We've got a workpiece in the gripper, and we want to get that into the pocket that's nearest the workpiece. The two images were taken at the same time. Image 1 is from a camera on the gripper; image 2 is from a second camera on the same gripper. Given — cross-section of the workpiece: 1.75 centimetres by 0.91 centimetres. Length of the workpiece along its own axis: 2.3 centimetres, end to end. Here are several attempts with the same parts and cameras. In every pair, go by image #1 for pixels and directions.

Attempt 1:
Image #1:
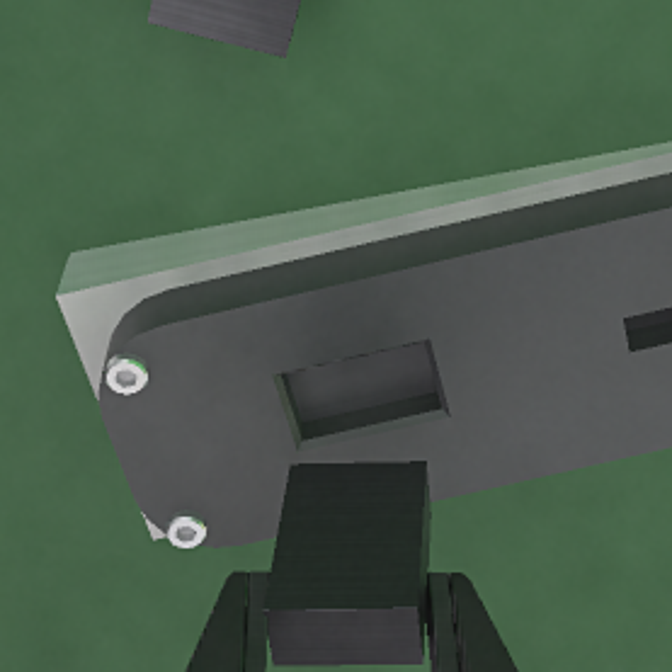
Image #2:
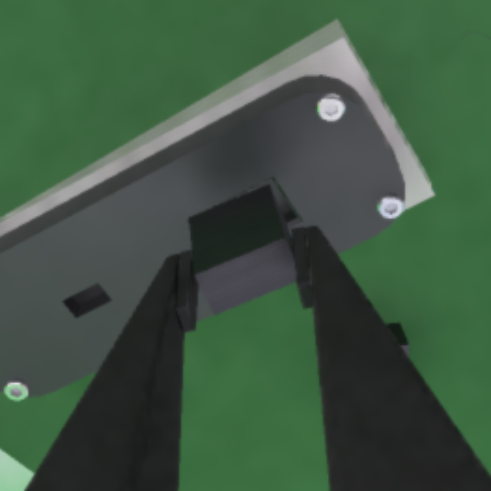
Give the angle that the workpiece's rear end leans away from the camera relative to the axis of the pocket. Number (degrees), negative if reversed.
4
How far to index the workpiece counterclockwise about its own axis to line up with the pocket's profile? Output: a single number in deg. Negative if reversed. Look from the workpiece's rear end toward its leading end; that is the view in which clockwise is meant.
9
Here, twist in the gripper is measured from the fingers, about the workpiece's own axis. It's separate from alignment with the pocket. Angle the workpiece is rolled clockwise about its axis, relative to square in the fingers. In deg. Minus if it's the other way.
-9
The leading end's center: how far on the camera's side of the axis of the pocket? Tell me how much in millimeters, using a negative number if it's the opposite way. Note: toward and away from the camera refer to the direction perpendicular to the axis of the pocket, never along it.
-6.9
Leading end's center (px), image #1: (361, 489)
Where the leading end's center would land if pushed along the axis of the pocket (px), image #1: (359, 438)

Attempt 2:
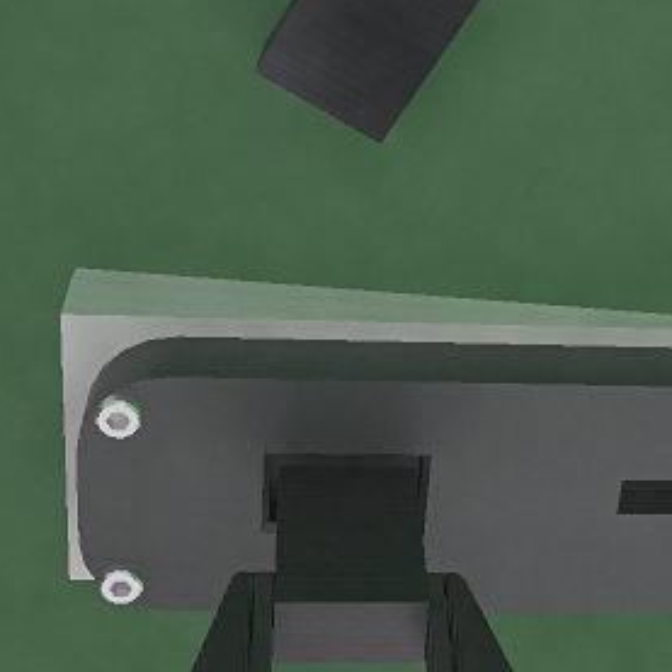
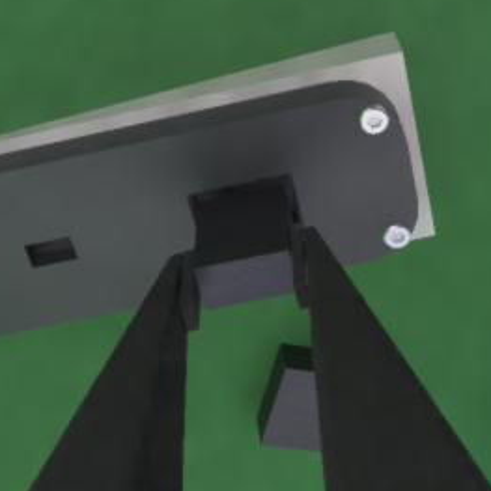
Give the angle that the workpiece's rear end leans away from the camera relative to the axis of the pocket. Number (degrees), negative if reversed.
0
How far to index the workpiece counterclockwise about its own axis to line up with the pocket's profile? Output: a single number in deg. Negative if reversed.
0
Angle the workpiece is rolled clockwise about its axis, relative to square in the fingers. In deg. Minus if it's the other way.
0
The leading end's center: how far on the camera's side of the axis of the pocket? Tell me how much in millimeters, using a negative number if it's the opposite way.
0.0
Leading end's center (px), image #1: (345, 494)
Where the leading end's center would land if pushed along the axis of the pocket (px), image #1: (345, 494)

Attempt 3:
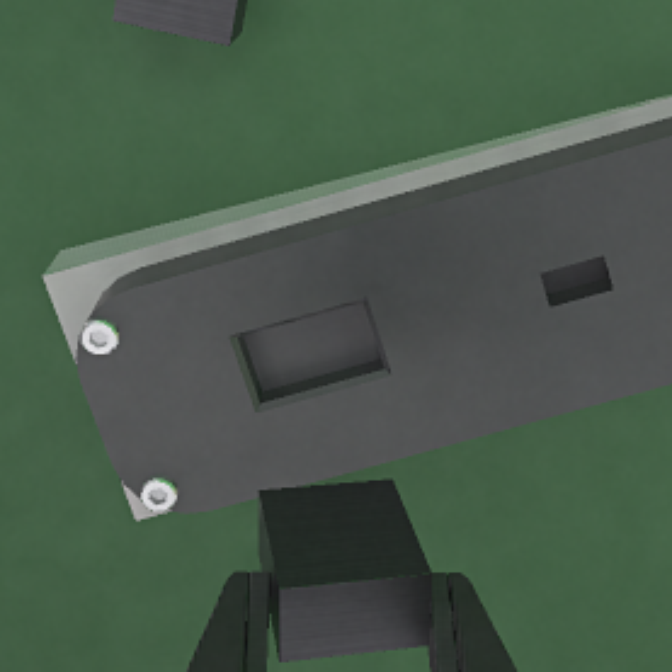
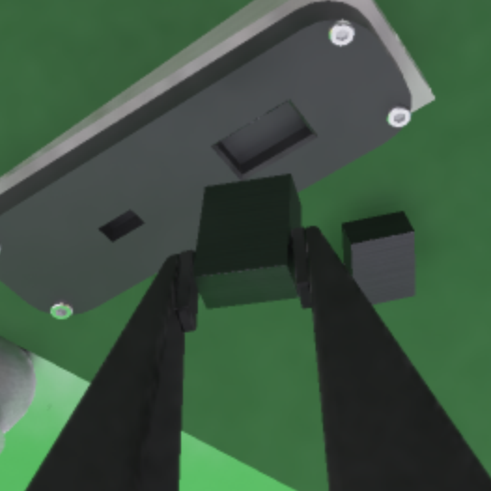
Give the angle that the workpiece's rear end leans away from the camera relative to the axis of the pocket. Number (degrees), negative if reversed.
-4
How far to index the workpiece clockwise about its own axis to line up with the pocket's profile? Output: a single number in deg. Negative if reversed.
-18
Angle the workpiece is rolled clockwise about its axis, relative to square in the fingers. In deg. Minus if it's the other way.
-2
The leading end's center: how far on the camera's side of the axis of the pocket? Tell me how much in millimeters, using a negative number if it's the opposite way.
-8.8
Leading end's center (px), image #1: (326, 516)
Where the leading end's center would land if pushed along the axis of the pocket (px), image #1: (334, 412)
